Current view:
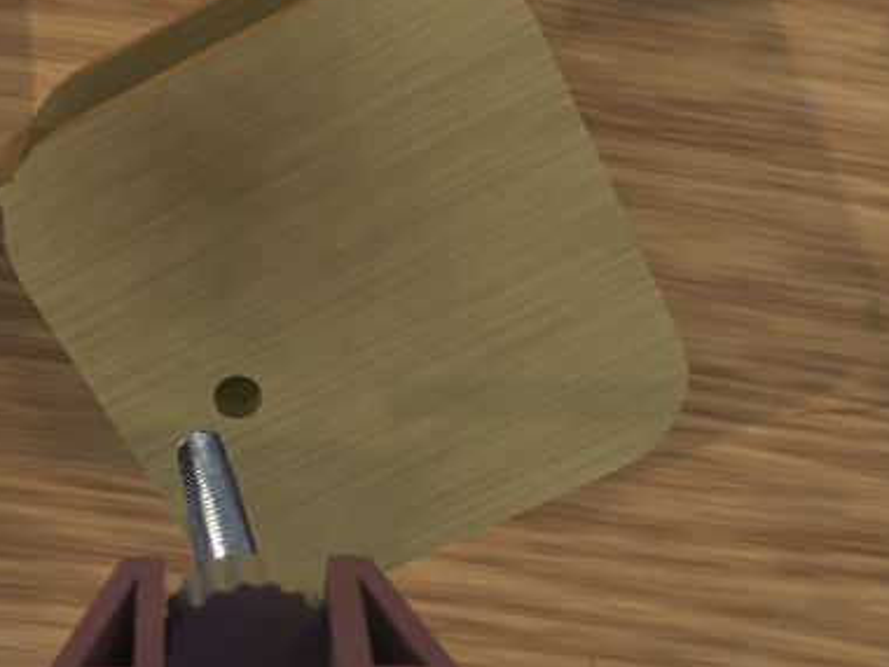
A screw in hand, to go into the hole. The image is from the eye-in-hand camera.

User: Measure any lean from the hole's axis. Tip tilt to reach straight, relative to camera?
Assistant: 9° toward the camera.

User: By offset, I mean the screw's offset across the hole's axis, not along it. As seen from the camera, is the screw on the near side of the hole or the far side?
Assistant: near

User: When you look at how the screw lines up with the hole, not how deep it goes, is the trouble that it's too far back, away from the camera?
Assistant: No

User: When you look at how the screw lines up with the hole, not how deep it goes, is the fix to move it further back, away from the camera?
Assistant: Yes

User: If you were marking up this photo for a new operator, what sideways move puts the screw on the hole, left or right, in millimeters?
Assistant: Right, 4.8 mm

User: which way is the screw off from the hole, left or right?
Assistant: left

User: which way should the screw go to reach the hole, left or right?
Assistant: right

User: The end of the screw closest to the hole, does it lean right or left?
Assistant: It leans left.
